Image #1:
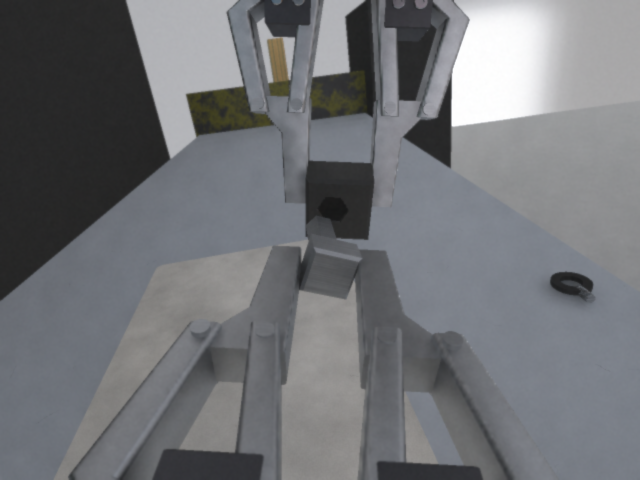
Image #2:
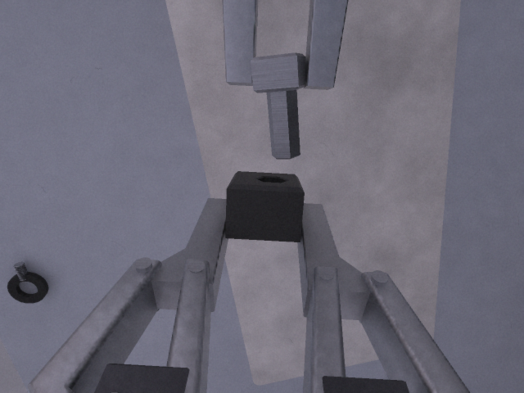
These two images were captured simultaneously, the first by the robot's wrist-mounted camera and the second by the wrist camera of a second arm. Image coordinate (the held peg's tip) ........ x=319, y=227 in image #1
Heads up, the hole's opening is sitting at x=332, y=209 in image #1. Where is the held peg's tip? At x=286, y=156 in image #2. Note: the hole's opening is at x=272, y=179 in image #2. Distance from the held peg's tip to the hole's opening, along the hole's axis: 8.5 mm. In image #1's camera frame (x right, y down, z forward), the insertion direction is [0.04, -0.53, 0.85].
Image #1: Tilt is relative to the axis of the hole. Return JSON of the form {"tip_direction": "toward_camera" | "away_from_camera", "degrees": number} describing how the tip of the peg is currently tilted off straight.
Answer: {"tip_direction": "away_from_camera", "degrees": 7}
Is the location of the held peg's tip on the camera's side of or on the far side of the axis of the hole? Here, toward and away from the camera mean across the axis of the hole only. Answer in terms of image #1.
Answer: Far side
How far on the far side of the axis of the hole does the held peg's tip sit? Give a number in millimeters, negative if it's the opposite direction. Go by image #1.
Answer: +4
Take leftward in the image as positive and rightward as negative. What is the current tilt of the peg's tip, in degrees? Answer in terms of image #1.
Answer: 8°
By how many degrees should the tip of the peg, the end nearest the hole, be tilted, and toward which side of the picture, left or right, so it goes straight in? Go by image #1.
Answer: 8° to the right
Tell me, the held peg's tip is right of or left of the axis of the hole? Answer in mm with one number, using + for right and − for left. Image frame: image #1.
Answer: -5
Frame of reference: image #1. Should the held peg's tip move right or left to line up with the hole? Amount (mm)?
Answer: Right, 5 mm
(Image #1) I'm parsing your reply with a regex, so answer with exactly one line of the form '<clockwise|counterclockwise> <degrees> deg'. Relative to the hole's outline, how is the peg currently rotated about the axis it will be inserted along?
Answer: clockwise 16 deg
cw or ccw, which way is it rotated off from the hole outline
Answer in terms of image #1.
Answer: cw
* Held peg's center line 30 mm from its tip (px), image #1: x=328, y=267
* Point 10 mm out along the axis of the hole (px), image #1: x=332, y=222
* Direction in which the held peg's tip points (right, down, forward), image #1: [-0.10, -0.43, 0.90]
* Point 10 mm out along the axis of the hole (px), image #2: x=273, y=152
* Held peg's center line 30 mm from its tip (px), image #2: x=280, y=71
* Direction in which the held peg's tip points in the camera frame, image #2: [0.09, 0.93, 0.35]
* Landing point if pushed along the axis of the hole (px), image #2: x=284, y=178
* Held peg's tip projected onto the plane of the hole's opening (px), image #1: x=320, y=217
